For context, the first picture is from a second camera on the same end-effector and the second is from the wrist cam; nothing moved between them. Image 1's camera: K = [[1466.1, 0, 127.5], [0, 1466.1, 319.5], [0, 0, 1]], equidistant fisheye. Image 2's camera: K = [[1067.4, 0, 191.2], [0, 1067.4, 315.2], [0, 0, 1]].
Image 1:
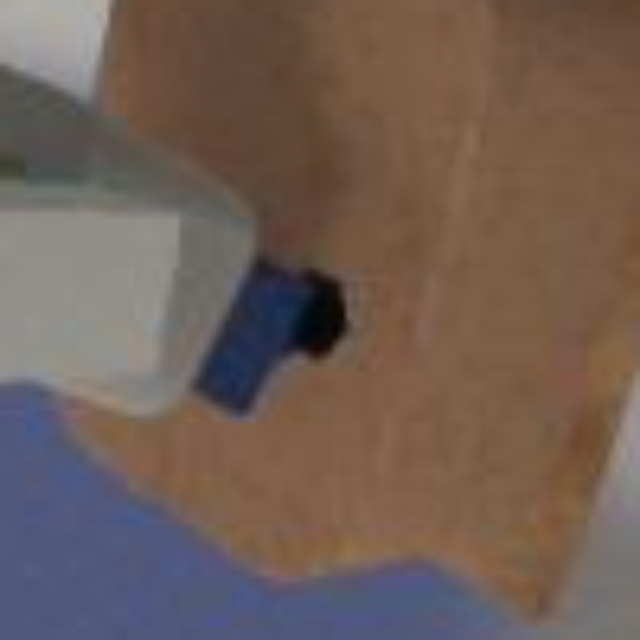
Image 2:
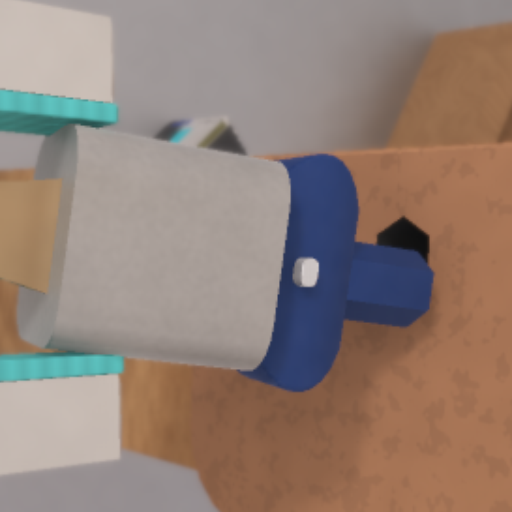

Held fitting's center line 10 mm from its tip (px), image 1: (195, 306)
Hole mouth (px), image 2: (401, 254)

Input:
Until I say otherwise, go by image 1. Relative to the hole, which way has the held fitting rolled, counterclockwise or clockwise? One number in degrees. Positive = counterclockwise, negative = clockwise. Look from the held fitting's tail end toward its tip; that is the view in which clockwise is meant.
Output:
-1
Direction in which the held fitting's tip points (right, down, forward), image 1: [0.58, 0.25, 0.77]
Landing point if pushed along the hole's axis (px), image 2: (425, 289)
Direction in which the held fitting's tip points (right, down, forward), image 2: [0.93, 0.12, 0.35]
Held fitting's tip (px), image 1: (260, 336)
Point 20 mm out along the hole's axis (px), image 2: (264, 252)
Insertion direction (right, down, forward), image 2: [0.77, -0.02, 0.64]

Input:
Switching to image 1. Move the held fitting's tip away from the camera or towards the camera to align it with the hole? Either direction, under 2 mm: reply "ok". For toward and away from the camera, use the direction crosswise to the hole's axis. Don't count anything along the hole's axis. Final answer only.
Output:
Towards
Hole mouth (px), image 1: (313, 313)
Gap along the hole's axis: 2 mm
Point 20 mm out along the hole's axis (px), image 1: (128, 319)
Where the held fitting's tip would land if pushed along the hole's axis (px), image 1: (276, 336)

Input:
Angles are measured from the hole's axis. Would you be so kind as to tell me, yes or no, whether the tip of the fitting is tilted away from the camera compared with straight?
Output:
Yes

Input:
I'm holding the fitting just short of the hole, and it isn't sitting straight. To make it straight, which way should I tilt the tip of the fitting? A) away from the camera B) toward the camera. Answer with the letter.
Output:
B

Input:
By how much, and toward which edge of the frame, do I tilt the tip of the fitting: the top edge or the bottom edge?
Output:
15° toward the top edge

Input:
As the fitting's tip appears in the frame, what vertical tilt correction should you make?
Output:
Tip tilted up
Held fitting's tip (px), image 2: (414, 289)
